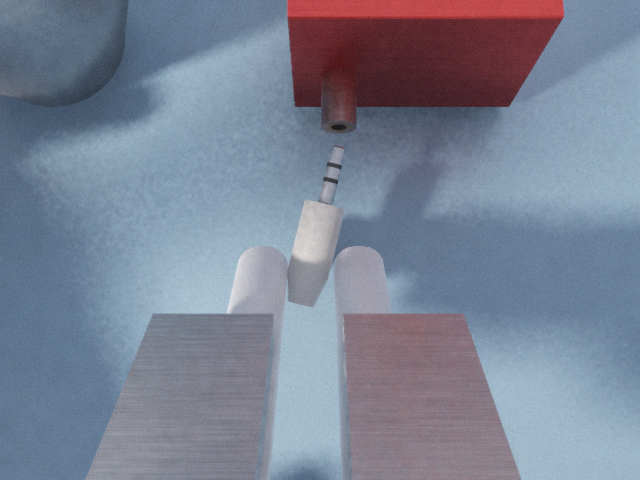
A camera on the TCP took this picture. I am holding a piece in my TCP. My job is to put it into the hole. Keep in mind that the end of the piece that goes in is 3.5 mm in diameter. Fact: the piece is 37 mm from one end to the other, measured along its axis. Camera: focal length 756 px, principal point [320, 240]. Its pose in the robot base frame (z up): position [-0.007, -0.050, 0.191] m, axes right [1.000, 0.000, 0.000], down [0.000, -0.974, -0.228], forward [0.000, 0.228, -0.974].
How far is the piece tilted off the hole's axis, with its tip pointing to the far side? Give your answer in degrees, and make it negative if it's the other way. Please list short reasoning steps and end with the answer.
If it were straight, the piece would be seen about 70° from end-on
It's seen about 81° from end-on
Its back end leans 81 - 70 = 11° to the far side, so its tip points to the near side
=> -11

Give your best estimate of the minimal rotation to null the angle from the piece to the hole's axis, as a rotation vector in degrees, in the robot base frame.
[-11, 0, 14]

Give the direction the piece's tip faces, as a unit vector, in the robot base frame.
[0.24, 0.95, 0.19]

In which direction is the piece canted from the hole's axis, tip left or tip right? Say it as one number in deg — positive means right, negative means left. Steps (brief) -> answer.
Tip at [338, 146]
30 mm back along its center line: [308, 272]
If it were straight, that would be at [339, 273]
The difference has a component of 31.9 px left
At about 4.41 px/mm, that's 31.9 / 4.41 = 7.2 mm
Its back end leans asin(7.2 / 30) = 14° that way, so its tip points right
=> +14

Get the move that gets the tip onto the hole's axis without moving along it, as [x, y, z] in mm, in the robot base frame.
[0.0, 0.0, -0.5]

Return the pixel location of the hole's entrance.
[338, 127]

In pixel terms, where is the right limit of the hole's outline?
[346, 127]

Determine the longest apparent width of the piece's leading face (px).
10

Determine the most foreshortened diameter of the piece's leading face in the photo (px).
2

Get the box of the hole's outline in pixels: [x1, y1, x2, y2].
[330, 124, 346, 130]

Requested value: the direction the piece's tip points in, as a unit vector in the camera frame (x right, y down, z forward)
[0.24, -0.97, 0.03]

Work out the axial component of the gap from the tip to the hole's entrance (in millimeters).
5.0

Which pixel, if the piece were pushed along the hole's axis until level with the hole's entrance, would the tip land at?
[338, 126]

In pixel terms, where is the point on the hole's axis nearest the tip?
[338, 147]
